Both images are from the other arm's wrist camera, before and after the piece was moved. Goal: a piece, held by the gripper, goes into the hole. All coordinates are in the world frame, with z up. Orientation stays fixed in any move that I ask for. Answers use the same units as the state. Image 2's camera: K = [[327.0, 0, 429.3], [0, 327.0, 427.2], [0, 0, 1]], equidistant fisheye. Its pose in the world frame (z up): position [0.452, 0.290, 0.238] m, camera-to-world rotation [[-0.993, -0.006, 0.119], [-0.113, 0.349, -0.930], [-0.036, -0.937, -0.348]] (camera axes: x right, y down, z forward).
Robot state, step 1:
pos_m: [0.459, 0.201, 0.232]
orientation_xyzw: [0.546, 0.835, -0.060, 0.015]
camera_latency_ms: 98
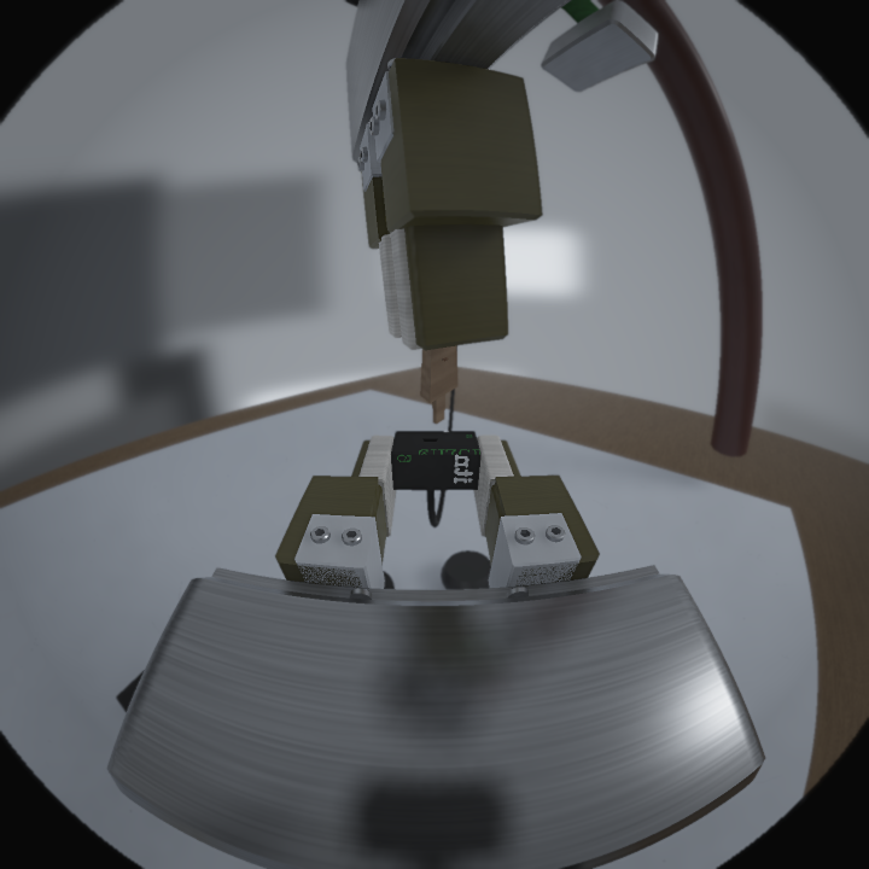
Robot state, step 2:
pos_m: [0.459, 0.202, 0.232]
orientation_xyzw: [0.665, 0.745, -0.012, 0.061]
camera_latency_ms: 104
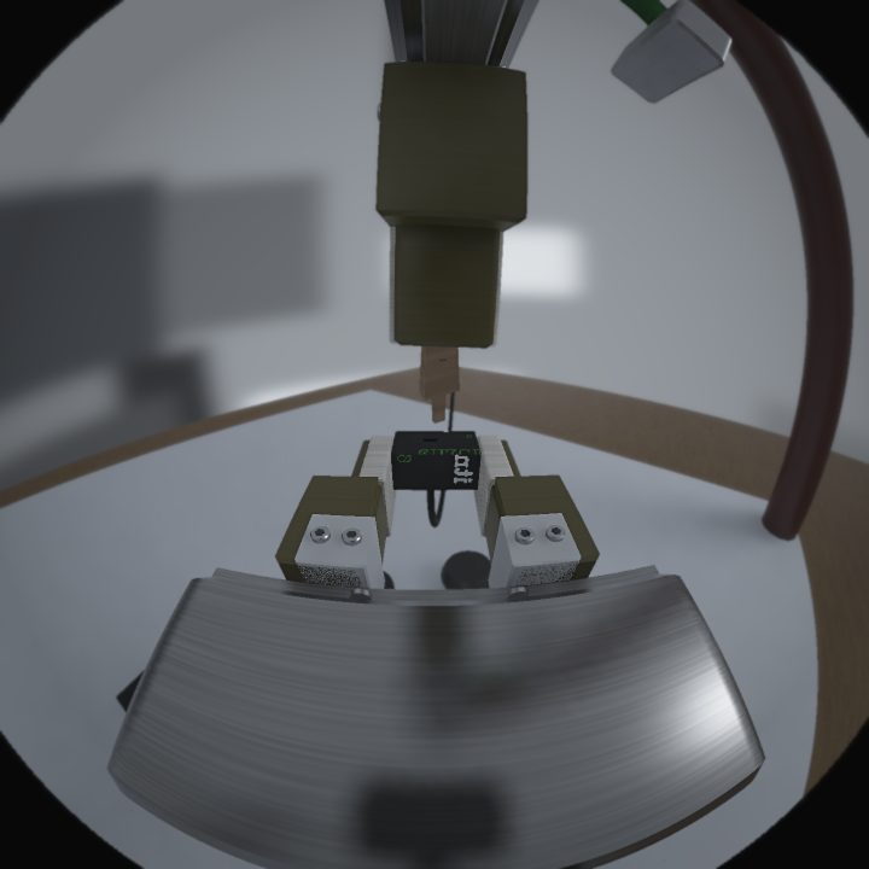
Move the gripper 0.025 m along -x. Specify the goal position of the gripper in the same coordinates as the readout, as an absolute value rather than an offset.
[0.434, 0.202, 0.232]

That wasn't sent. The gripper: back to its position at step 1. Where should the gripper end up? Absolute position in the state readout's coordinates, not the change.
[0.459, 0.201, 0.232]

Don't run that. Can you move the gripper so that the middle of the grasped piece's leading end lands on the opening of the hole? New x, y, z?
[0.463, 0.199, 0.223]
